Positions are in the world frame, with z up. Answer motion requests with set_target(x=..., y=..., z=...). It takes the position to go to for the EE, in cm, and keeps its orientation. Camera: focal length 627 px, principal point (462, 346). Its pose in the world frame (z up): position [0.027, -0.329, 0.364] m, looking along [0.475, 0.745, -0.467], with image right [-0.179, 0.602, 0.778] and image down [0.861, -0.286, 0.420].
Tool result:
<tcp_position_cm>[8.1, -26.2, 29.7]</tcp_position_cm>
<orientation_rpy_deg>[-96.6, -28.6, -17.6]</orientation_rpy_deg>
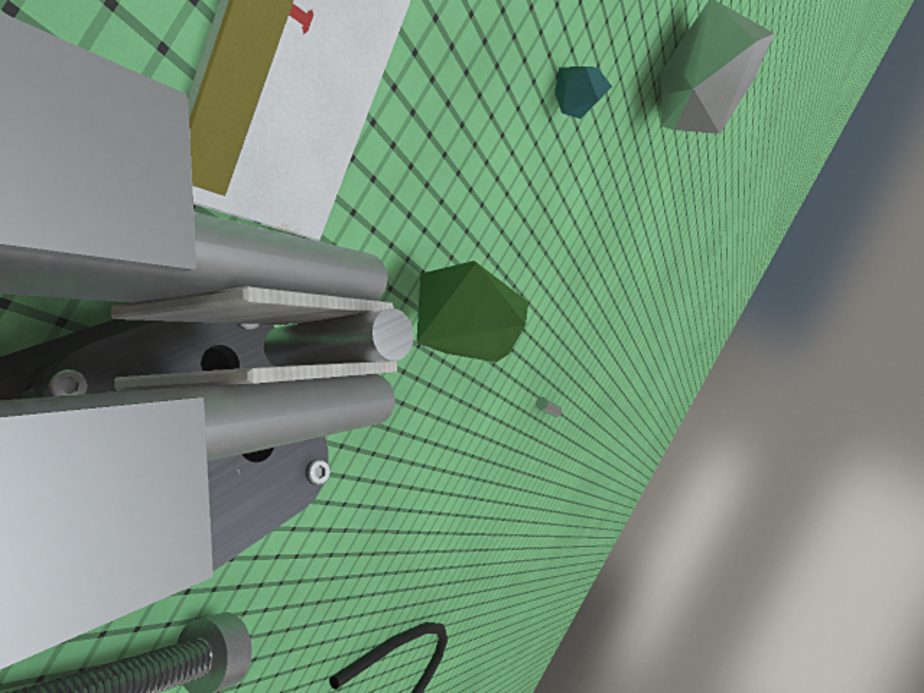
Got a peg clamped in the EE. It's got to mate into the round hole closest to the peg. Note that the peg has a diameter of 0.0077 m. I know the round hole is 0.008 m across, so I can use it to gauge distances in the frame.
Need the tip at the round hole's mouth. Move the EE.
set_target(x=9.2, y=-26.4, z=28.1)

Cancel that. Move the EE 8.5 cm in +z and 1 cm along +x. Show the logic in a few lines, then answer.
Now at [8.1, -26.2, 29.7]
Move by [1.0, 0.0, 8.5]
x: 8.1 + 1.0 = 9.1
y: -26.2 + 0.0 = -26.2
z: 29.7 + 8.5 = 38.2
So: set_target(x=9.1, y=-26.2, z=38.2)
